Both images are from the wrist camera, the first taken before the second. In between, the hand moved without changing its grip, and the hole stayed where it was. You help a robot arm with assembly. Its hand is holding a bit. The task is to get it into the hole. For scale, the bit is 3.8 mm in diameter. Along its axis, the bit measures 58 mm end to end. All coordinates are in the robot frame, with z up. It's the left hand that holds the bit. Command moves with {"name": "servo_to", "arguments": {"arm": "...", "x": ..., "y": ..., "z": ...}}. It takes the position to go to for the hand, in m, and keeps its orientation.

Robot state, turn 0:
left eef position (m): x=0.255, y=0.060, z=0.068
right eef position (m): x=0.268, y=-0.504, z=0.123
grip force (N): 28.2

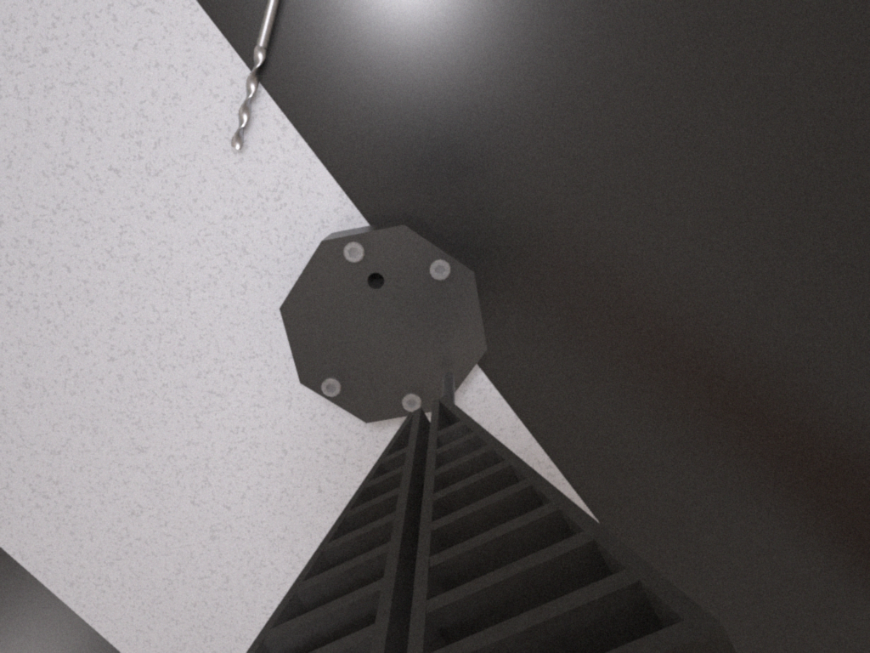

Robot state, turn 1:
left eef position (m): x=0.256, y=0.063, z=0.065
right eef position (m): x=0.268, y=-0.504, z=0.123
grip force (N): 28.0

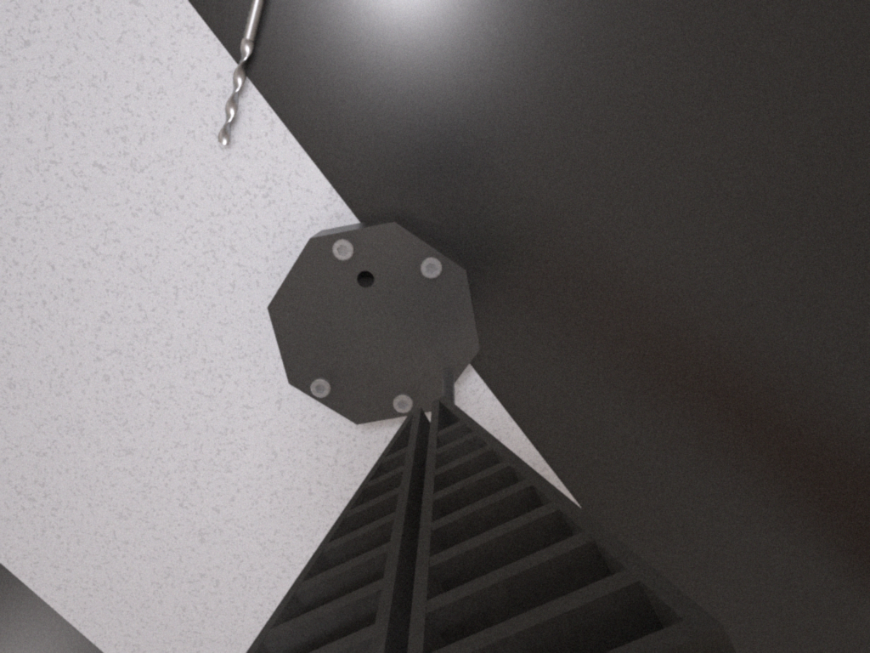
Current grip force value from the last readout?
28.0 N

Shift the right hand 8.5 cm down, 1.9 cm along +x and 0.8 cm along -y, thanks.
{"name": "servo_to", "arguments": {"arm": "right", "x": 0.287, "y": -0.512, "z": 0.038}}
